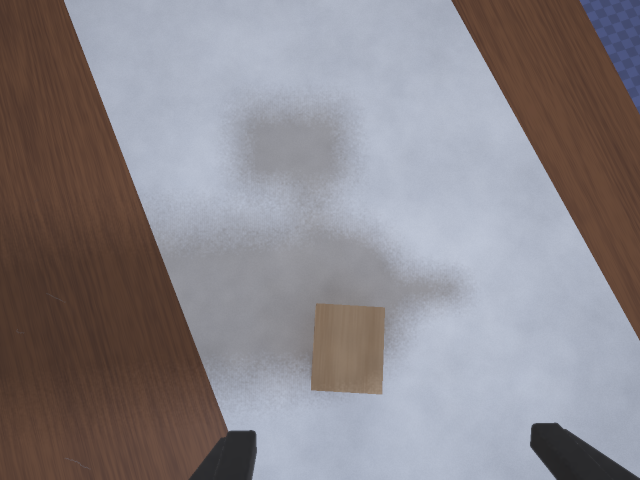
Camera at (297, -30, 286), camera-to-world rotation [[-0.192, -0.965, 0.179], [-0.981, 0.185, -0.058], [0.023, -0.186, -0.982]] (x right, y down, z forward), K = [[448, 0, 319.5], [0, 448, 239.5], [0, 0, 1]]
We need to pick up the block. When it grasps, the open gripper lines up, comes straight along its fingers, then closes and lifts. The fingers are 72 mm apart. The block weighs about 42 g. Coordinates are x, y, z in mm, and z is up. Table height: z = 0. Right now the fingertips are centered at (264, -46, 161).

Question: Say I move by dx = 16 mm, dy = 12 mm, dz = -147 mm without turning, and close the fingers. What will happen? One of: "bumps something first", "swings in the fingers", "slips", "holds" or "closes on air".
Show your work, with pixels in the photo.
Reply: Open fingertips: (260, 353) and (382, 350)
Their height above the table: 14 mm
Way in: clear.
The fingers overlap it by 30 mm from their tips.
Width at the pads: 38 mm
Once gripped, the pads press on it head-on.
Weight: about 42 g
Center of mass: (345, 346)
The pads can hold that.
Answer: holds
